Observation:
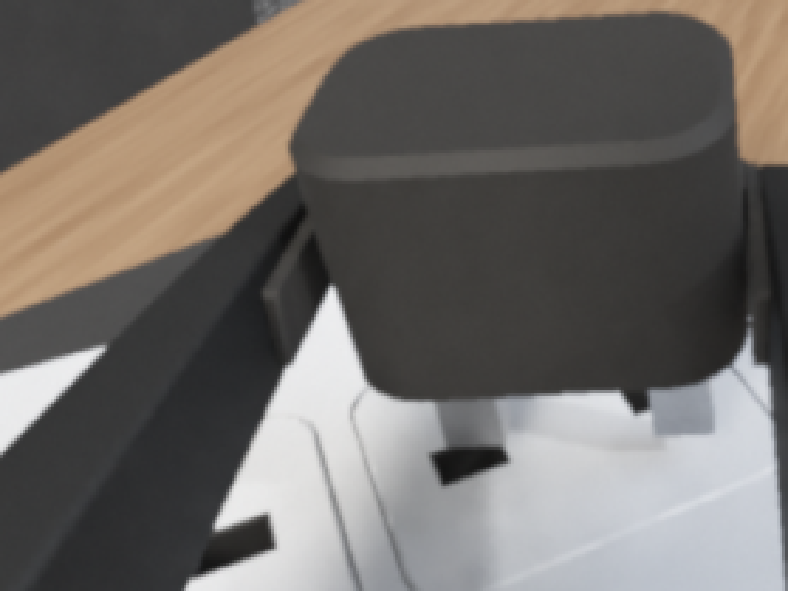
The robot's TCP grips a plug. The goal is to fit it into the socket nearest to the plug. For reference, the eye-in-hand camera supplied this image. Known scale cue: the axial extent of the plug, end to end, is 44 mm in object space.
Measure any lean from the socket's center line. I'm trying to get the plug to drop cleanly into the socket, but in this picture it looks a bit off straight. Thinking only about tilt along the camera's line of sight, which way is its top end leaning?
Toward the camera
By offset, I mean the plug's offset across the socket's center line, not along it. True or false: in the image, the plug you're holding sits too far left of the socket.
False
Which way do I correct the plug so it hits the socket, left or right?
left
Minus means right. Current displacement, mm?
-1.7 mm
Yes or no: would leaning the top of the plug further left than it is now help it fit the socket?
no
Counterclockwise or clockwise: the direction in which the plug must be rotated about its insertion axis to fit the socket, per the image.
counterclockwise
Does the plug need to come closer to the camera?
No.
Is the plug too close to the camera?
Yes.
